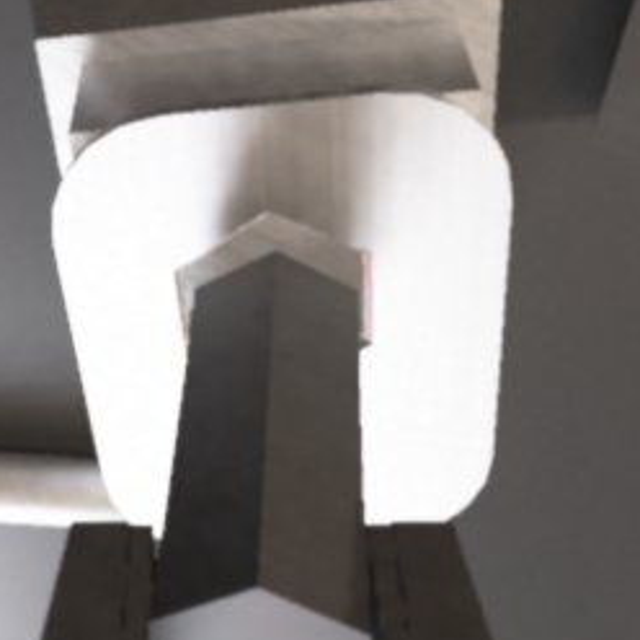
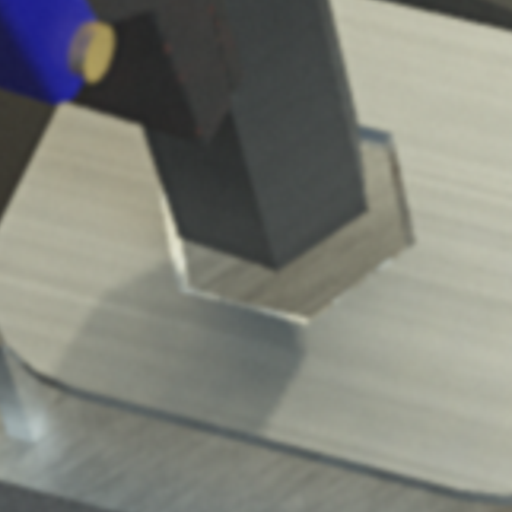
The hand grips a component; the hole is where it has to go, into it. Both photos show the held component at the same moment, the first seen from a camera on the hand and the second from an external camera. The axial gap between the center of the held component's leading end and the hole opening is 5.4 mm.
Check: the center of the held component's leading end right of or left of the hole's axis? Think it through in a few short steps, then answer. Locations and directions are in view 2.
Tip at (268, 177), hole at (286, 210)
Gap along the axis ≈ 5.4 mm
Pushed straight in, it lands at (275, 208)
Its miss has a component of 10.7 px left
Scale that way ≈ 10.06 px/mm
Offset = 10.7 / 10.06 = 1.1 mm
=> left
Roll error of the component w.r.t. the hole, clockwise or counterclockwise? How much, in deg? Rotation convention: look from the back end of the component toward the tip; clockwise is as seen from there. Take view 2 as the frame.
4° clockwise
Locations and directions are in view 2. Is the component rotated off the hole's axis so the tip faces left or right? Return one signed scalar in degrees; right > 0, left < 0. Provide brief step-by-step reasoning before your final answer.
Tip at (268, 177)
10 mm back along its center line: (253, 124)
If it were straight, that would be at (255, 118)
The difference has a component of 3.1 px left
At about 10.41 px/mm, that's 3.1 / 10.41 = 0.3 mm
Its back end leans asin(0.3 / 10) = 2° that way, so its tip points right
=> 2
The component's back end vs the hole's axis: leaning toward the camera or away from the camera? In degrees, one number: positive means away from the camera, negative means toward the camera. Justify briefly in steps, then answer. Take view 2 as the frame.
If it were straight, the component would be seen about 36° from end-on
It's seen about 32° from end-on
Its back end leans 36 - 32 = 4° toward the camera, so its tip points away from the camera
=> -4
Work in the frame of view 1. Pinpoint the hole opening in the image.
(274, 308)
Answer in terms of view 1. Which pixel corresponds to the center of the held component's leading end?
(274, 326)
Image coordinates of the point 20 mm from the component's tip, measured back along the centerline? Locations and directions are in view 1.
(268, 441)
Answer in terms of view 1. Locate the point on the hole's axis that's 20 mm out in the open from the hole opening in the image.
(281, 415)
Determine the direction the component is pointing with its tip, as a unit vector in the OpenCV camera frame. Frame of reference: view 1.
[0.14, -0.67, 0.73]
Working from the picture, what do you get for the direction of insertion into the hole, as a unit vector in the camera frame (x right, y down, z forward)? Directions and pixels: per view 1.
[0.07, -0.66, 0.75]
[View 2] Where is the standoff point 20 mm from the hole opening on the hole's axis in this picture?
(261, 92)
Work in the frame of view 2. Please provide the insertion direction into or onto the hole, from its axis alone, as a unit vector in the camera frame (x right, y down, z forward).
[0.03, 0.53, 0.85]
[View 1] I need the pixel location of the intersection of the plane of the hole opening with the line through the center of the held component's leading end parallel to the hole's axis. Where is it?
(273, 300)
